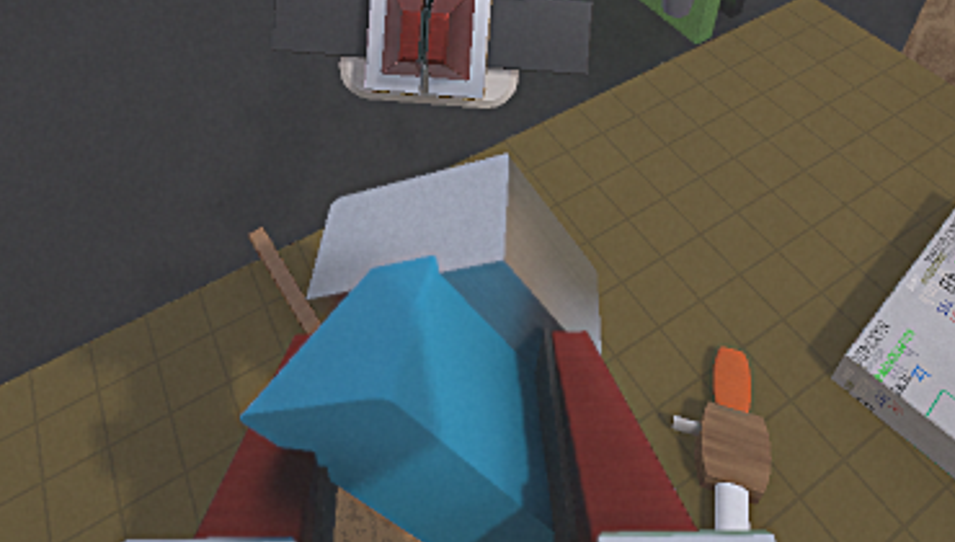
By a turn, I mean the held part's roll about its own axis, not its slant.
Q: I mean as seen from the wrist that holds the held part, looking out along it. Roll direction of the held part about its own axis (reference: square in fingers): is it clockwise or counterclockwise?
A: counterclockwise

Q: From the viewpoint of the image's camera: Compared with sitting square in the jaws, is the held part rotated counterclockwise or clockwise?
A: counterclockwise

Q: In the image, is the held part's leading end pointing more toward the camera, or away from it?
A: away

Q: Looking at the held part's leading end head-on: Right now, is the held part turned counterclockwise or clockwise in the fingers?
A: clockwise

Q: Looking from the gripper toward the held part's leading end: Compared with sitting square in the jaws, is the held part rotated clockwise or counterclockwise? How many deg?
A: counterclockwise, 30.4°
